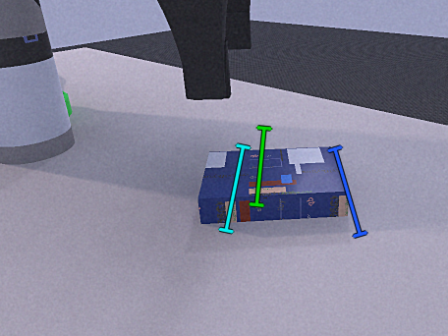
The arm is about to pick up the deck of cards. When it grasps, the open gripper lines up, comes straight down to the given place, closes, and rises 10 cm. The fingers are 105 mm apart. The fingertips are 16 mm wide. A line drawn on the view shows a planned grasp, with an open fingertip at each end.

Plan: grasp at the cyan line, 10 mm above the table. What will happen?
It's held firmly, and lifts cleanly.
